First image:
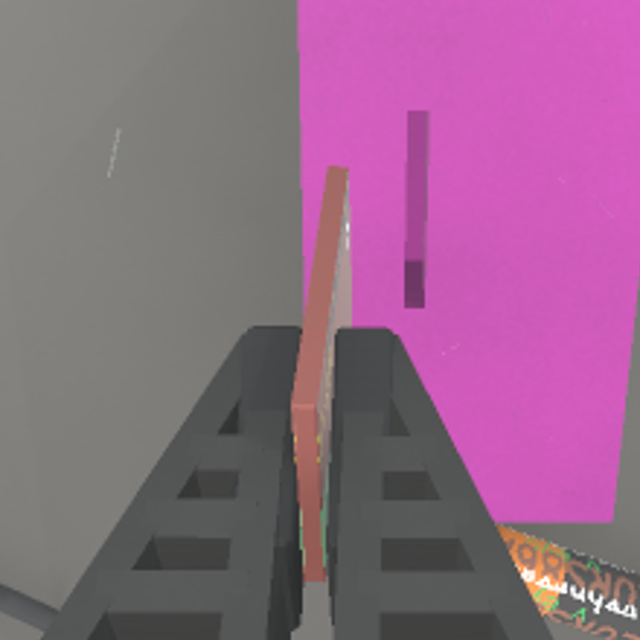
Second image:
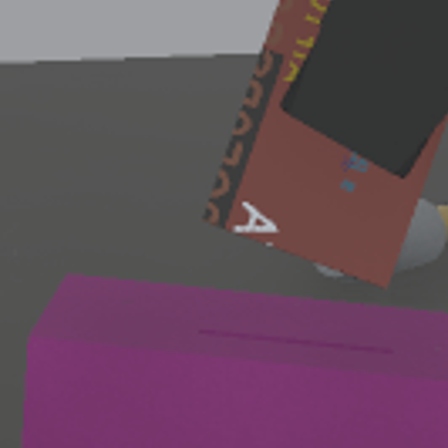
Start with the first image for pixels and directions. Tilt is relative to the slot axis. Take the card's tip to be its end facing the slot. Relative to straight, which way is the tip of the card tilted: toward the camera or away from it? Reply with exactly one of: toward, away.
toward
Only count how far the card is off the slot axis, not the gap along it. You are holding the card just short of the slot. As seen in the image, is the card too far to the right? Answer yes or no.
No
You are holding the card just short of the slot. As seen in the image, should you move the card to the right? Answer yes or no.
Yes
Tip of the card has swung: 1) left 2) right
2
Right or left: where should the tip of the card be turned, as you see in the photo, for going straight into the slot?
left
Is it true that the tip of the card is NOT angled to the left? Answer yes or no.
yes
